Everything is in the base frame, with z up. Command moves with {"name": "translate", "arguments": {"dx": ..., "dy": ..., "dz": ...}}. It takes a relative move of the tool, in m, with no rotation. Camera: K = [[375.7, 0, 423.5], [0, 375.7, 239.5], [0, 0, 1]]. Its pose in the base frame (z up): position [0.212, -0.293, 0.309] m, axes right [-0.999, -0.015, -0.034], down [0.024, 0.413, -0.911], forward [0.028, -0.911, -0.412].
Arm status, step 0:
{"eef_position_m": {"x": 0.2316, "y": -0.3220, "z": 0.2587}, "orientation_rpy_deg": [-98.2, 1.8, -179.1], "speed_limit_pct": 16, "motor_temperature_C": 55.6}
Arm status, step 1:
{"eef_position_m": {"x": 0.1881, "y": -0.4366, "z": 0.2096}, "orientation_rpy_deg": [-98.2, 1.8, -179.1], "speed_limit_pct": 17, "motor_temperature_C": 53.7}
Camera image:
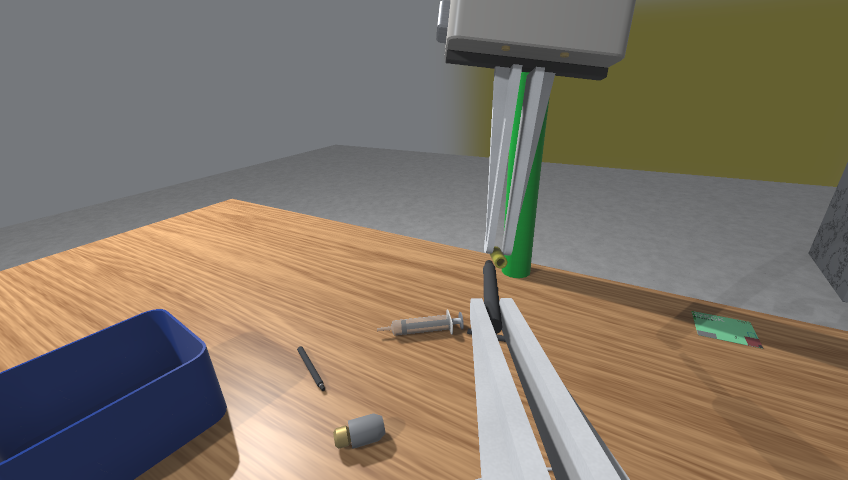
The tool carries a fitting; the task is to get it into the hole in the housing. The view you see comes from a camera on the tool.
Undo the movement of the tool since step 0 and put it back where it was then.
{"name": "translate", "arguments": {"dx": 0.0435, "dy": 0.1146, "dz": 0.0491}}

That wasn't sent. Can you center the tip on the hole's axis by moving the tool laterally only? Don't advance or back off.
{"name": "translate", "arguments": {"dx": -0.0101, "dy": 0.0008, "dz": -0.0048}}
